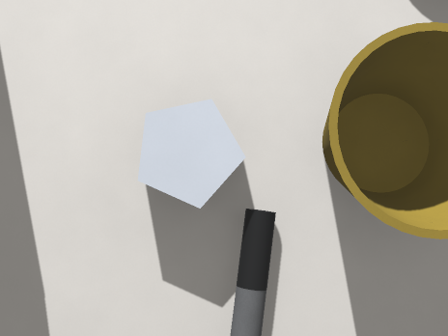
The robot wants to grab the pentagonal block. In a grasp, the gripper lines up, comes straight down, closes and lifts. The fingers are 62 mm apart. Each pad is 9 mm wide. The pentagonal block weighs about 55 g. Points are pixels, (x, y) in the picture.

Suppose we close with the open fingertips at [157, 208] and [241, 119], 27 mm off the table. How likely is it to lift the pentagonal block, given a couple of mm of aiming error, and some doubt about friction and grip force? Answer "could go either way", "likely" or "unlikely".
likely
